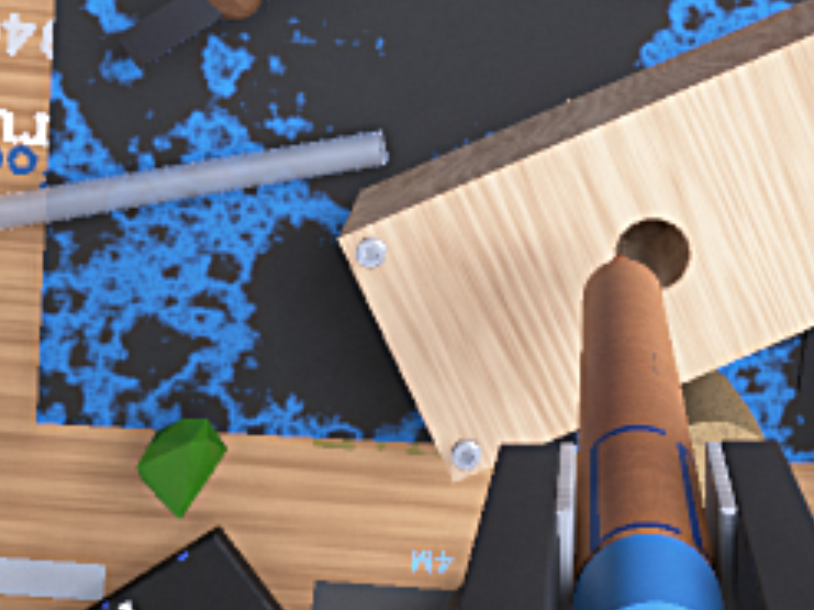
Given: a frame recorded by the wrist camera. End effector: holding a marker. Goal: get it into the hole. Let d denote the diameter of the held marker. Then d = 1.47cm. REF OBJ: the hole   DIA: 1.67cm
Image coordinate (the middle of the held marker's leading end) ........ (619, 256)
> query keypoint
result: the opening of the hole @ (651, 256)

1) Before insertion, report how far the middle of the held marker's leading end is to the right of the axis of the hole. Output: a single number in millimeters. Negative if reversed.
-6.8
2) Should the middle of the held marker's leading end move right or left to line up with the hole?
right
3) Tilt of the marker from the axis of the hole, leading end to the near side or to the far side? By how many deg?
7° to the far side
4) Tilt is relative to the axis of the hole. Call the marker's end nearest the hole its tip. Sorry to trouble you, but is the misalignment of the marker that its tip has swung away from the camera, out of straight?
Yes
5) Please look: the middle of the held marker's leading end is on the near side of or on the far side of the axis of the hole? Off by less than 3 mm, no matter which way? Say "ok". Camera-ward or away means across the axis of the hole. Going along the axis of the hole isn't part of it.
near side
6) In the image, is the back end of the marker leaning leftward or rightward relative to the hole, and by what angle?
Leftward, 2°
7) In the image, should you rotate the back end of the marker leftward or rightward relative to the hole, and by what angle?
Rightward, 2°
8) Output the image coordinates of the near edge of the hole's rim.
(643, 221)
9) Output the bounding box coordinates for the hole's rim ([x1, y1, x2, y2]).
[614, 219, 689, 292]
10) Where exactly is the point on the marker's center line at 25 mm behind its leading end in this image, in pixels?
(622, 297)
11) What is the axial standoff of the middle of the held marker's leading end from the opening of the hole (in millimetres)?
12.7
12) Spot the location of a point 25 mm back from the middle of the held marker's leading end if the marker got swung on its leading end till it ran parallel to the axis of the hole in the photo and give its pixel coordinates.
(630, 311)
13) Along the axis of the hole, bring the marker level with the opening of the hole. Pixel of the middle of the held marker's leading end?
(614, 232)
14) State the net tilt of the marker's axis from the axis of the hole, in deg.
7
